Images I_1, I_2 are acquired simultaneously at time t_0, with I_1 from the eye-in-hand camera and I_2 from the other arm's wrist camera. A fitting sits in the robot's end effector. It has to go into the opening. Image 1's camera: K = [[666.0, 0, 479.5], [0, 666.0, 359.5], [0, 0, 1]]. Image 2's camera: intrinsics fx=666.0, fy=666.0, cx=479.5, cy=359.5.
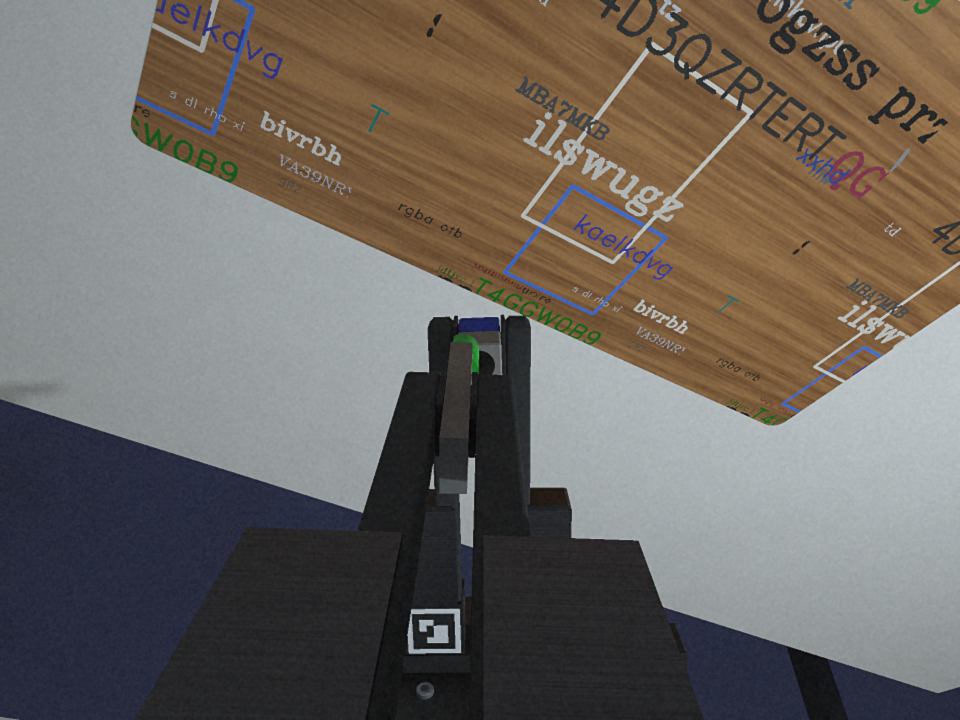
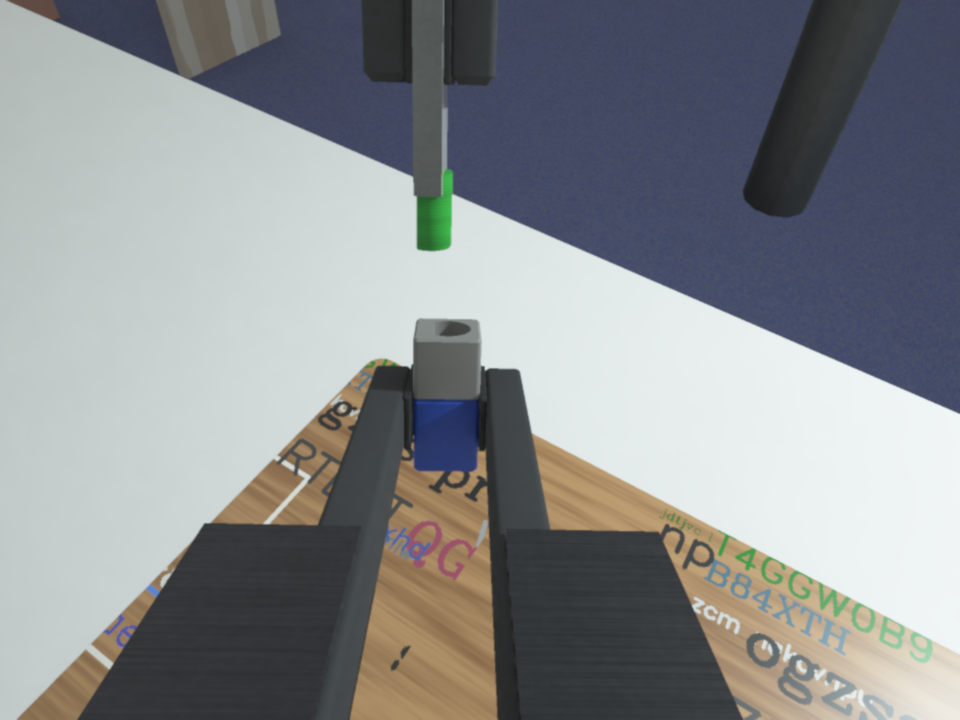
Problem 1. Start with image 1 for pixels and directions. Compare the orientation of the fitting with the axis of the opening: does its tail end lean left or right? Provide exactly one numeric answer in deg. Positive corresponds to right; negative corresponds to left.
0
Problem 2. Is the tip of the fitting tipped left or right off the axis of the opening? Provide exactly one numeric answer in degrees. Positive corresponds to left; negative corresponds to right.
0
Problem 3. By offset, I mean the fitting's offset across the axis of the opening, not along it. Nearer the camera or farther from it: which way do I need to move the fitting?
Farther from it.
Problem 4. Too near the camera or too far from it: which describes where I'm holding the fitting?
Too near the camera.
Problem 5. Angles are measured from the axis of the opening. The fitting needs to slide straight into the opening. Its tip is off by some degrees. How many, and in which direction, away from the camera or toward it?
4 degrees, toward the camera.
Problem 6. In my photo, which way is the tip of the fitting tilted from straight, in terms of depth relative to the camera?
Toward the camera
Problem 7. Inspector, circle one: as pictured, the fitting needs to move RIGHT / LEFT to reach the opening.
Right
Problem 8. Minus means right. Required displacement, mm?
-3.9 mm
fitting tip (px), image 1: (462, 348)
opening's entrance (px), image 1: (479, 365)
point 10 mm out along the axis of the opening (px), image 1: (478, 380)
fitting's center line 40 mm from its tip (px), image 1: (455, 441)
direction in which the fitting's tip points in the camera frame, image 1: [0.01, -0.39, 0.92]
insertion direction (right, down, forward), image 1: [0.01, -0.33, 0.94]
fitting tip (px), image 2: (430, 245)
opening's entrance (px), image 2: (447, 328)
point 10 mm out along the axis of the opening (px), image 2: (448, 267)
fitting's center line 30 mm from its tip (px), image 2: (430, 46)
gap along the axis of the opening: 11.6 mm
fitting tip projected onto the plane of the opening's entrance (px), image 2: (430, 312)
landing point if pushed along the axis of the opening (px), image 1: (464, 332)
